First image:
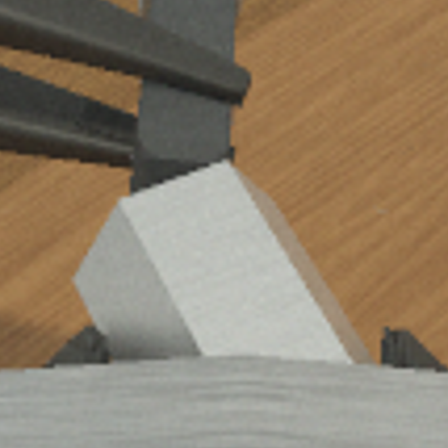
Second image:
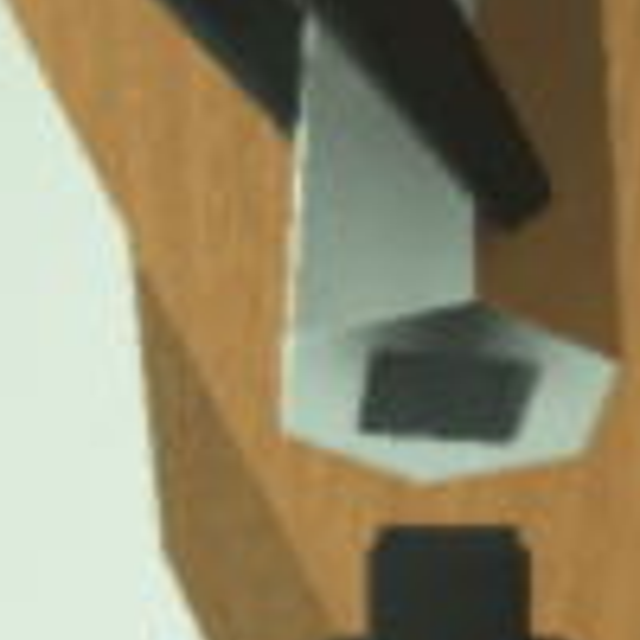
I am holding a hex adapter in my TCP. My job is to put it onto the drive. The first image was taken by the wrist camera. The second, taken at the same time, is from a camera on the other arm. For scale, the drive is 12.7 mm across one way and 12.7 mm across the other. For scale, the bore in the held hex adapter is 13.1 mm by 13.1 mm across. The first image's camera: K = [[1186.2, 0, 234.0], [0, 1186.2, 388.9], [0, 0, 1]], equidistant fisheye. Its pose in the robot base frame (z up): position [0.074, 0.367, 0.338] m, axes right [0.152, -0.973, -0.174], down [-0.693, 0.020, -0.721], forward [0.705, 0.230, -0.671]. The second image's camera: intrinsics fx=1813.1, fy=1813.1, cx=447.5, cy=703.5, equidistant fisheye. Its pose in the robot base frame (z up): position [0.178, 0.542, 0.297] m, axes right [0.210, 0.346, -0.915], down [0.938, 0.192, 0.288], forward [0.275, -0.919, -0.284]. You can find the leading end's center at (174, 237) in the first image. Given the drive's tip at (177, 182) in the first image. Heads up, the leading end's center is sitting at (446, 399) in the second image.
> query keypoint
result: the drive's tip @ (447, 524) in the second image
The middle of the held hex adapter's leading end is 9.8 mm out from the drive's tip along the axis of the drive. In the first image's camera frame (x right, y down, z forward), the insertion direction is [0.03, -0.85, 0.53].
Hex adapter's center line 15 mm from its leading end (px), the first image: (224, 326)
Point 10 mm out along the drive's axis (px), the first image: (173, 239)
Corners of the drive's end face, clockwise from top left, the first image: (142, 151), (221, 160), (211, 211), (135, 203)
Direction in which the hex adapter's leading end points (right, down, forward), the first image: [-0.44, -0.80, 0.41]
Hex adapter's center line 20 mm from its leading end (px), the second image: (447, 194)
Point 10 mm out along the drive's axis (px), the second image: (447, 396)
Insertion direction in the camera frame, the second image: [0.00, 0.99, 0.12]
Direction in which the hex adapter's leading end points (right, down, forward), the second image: [-0.01, 0.93, -0.36]
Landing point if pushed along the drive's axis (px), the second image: (446, 524)
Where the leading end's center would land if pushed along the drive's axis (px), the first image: (178, 181)

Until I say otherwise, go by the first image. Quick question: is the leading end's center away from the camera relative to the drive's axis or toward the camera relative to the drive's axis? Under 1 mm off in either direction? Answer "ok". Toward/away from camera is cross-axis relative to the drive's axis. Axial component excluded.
ok

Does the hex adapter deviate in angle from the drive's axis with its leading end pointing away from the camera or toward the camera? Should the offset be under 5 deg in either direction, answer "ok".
ok

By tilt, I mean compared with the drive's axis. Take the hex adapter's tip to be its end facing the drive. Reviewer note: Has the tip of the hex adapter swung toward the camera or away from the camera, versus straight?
The tip has swung 2° toward the camera.

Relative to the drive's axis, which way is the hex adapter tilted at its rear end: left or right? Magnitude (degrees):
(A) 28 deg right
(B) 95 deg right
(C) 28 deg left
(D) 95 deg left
A

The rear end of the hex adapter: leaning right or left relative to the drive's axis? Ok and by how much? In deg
Right, 28 deg

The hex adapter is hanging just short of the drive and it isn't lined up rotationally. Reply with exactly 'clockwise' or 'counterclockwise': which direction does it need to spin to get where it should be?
clockwise

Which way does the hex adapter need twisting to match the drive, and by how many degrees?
Clockwise, 8°
